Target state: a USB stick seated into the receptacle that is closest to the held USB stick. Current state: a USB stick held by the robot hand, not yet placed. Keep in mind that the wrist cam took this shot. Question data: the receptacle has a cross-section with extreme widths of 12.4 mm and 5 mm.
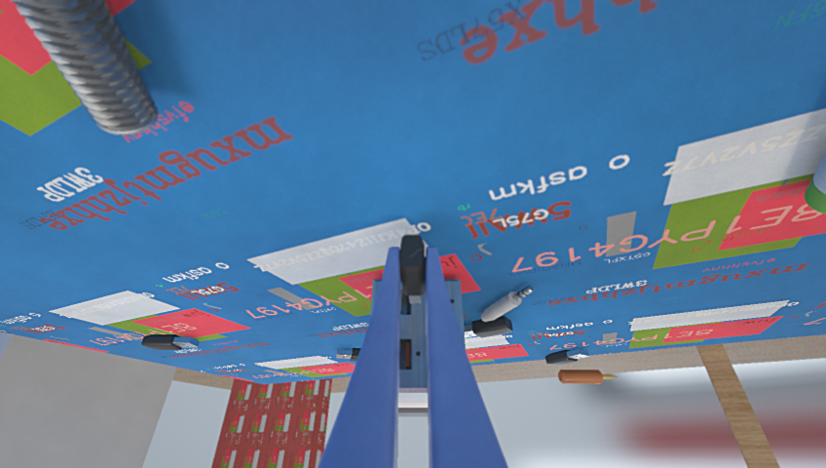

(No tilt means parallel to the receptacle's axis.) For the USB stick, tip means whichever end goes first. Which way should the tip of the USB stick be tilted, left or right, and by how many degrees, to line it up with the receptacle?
Left, 2 degrees

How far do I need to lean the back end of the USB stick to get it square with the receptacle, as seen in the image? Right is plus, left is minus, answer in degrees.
2°

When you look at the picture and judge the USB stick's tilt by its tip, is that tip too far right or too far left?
The tip is too far right.

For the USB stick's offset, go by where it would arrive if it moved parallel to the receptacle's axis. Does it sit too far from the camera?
No.

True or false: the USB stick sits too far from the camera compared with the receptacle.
False

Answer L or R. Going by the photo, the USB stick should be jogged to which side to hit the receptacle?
L

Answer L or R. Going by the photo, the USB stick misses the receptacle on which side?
R

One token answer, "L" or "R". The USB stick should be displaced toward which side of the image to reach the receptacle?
L
